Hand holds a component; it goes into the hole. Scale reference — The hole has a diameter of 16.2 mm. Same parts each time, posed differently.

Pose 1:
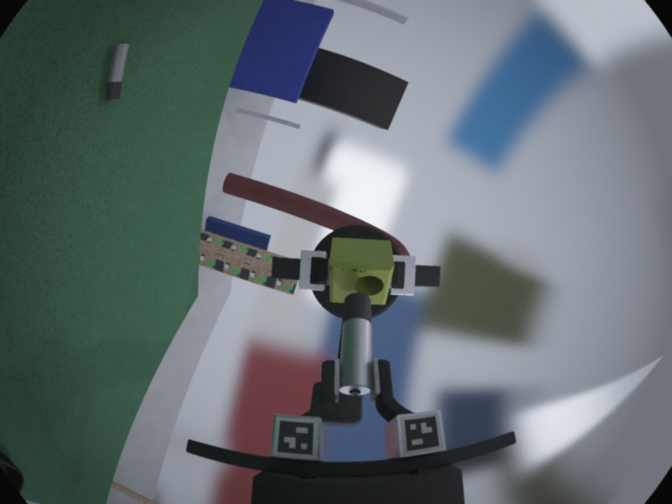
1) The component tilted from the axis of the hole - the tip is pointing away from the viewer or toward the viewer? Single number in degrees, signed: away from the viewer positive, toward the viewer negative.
0

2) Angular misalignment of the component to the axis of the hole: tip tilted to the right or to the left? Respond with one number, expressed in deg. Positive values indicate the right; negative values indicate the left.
0

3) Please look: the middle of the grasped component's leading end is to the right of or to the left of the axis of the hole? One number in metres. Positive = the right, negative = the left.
-0.0062

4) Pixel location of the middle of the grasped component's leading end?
[357, 300]

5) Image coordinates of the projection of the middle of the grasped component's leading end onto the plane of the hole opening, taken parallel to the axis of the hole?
[357, 290]

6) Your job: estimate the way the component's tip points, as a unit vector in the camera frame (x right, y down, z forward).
[0.07, -0.64, 0.77]

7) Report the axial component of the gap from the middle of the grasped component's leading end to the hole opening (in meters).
0.0071

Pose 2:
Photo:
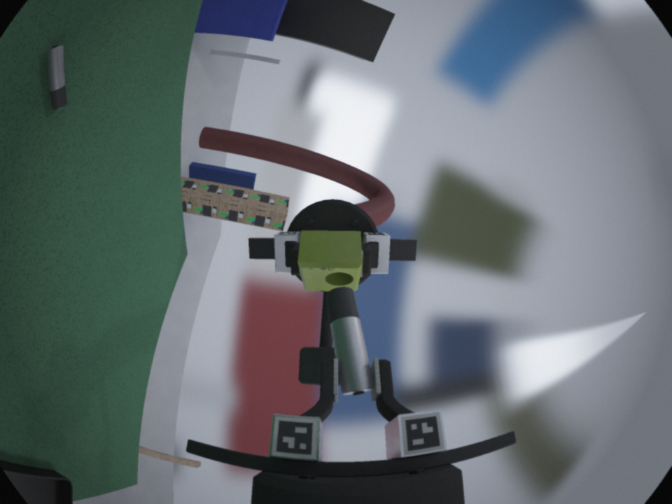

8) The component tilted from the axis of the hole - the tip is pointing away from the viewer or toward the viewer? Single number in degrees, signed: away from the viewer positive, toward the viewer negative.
4

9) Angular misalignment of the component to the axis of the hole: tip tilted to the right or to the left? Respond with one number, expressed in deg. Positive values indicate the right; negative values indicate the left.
-9

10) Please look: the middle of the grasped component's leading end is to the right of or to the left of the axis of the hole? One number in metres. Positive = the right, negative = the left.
0.0002

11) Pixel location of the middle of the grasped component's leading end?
[339, 293]

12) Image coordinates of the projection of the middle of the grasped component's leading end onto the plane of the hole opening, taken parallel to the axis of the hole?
[339, 272]

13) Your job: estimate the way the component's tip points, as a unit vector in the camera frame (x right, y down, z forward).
[-0.15, -0.78, 0.61]

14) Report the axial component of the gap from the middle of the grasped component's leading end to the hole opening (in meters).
0.0123

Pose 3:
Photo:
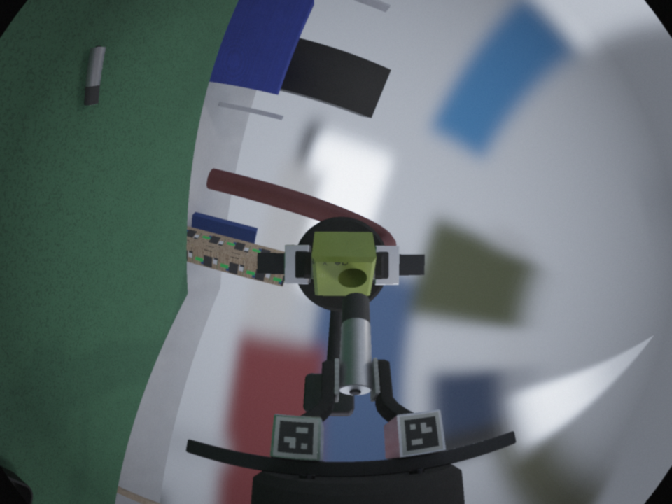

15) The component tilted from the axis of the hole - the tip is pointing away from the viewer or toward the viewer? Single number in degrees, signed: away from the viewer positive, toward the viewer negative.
3

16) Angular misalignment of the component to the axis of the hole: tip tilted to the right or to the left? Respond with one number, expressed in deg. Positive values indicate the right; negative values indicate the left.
2

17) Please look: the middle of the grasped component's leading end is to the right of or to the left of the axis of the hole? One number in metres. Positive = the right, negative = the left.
0.0012

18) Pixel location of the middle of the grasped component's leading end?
[356, 300]

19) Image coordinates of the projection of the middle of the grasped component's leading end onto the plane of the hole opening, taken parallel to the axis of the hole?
[355, 284]

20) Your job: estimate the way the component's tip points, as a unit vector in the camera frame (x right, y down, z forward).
[0.05, -0.64, 0.77]

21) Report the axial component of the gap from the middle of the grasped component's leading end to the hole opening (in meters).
0.0114

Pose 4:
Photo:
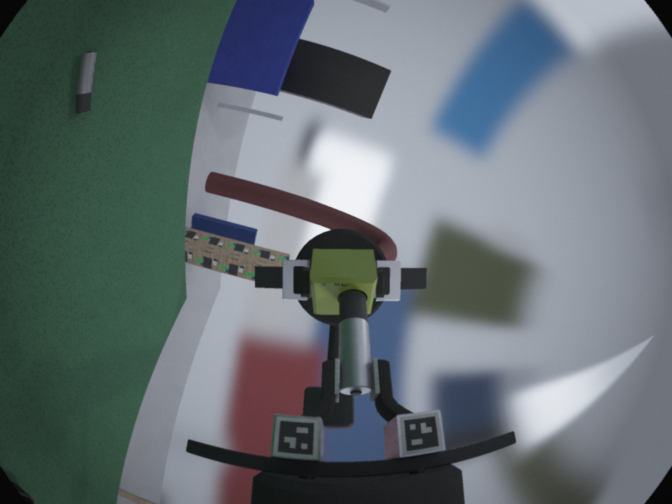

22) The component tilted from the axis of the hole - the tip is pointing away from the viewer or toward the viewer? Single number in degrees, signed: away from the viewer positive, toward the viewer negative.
0

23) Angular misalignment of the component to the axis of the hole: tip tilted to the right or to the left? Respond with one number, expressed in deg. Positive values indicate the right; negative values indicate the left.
0

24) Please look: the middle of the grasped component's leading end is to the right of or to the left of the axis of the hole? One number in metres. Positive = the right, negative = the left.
0.0000

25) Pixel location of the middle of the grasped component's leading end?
[352, 298]

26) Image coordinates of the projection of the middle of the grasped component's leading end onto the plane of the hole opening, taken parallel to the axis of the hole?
[352, 298]

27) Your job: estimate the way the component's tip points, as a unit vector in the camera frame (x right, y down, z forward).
[0.01, -0.67, 0.74]

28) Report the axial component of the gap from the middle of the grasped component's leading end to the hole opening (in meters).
0.0001

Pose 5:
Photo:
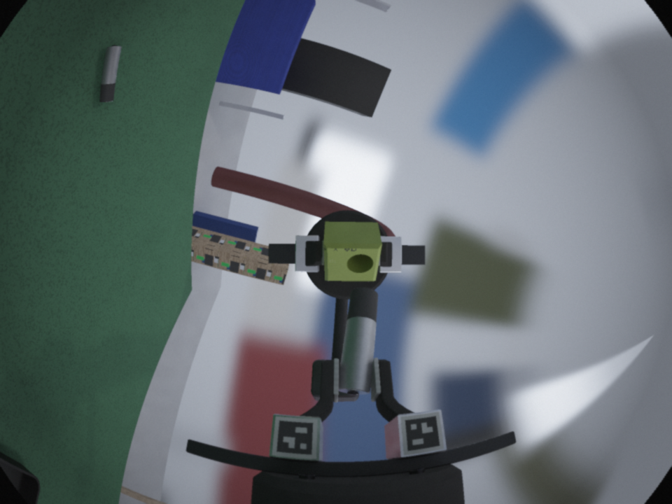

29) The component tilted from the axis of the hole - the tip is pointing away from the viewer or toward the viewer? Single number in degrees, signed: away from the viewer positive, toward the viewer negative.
-6

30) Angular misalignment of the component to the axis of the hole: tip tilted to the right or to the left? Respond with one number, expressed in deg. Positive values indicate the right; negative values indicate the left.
9

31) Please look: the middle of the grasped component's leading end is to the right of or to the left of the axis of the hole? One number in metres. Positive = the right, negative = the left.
0.0009

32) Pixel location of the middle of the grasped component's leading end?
[364, 294]

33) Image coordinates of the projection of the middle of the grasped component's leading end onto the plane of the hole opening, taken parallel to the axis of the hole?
[361, 257]

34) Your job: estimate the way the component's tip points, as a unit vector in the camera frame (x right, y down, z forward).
[0.15, -0.76, 0.64]

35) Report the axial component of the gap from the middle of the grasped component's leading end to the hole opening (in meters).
0.0271

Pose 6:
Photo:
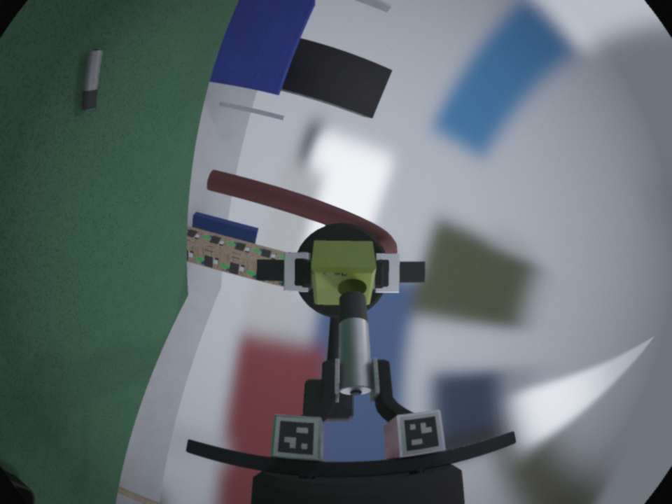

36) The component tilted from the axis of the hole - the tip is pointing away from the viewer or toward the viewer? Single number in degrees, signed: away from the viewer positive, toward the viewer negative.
0

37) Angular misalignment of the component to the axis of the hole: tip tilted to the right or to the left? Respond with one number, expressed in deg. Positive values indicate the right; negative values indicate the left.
0

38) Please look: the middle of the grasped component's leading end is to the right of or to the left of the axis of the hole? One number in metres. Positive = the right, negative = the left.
0.0000

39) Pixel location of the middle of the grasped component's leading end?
[352, 298]

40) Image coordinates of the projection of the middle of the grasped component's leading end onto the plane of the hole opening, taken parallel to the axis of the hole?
[352, 289]

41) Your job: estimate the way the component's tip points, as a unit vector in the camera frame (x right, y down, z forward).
[0.01, -0.67, 0.74]

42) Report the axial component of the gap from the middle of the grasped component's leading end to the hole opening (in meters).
0.0067
